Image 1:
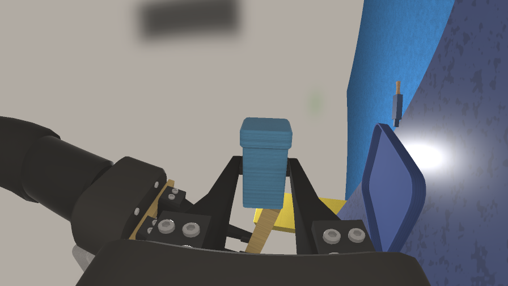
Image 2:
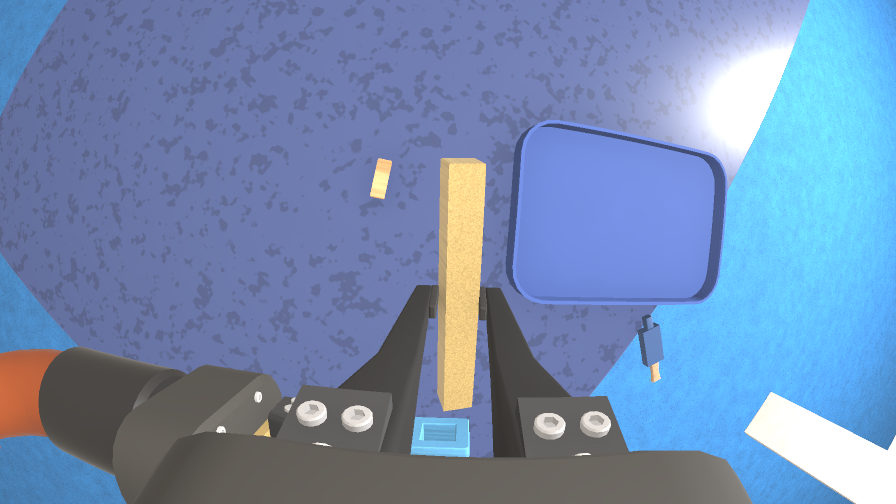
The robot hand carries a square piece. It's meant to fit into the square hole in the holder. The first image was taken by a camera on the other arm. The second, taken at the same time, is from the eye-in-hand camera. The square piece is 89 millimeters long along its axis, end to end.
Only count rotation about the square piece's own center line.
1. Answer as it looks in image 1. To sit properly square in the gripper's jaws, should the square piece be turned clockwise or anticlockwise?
Anticlockwise
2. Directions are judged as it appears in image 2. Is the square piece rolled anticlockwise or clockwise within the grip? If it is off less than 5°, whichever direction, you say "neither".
Anticlockwise
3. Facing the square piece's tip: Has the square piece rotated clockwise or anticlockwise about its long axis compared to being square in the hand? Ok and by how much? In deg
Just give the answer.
16° clockwise
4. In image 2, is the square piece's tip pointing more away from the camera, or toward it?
Away
